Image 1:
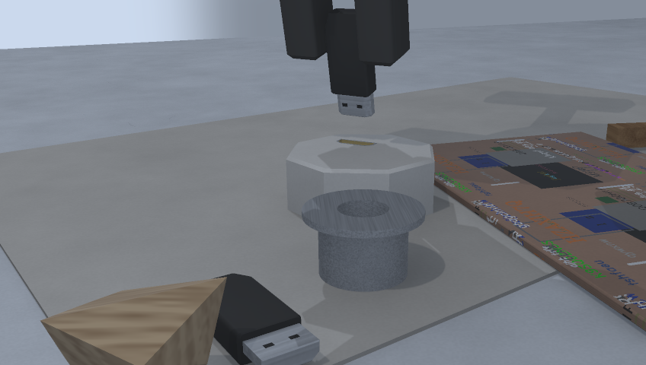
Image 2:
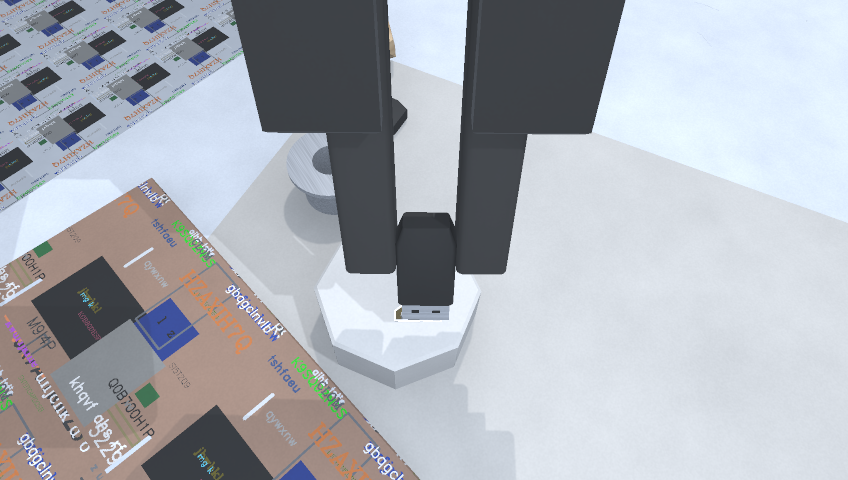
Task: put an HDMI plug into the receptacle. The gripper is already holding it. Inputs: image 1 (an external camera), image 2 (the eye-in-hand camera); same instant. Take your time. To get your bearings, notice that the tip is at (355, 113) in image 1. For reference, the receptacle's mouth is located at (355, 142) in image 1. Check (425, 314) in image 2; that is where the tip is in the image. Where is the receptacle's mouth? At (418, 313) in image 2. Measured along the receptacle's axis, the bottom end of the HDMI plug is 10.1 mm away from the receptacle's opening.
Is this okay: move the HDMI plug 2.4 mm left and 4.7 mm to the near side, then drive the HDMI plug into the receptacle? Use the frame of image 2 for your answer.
No. That move goes the wrong way. Swing the HDMI plug's rear end 13° to the near side, pivoting on its tip. Shift the HDMI plug 2.4 mm left and 4.7 mm to the far side. Then push it straight in.
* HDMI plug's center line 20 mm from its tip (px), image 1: (351, 63)
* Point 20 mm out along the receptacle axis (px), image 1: (355, 90)
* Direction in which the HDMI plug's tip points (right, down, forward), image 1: [0.10, 0.86, 0.49]
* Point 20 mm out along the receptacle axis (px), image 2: (419, 285)
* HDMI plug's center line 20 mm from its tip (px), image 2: (425, 270)
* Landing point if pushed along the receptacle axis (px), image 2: (424, 327)
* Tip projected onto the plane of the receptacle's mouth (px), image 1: (355, 139)
